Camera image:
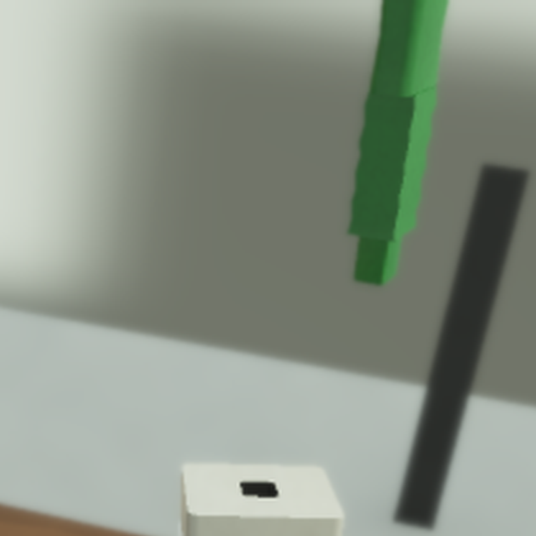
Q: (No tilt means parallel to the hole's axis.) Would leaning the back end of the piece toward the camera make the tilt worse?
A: Yes

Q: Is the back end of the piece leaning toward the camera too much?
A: Yes

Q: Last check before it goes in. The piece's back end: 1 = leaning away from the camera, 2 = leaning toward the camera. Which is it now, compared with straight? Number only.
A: 2

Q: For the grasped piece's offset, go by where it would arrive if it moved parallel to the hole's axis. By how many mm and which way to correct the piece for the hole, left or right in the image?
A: 10.2 mm left
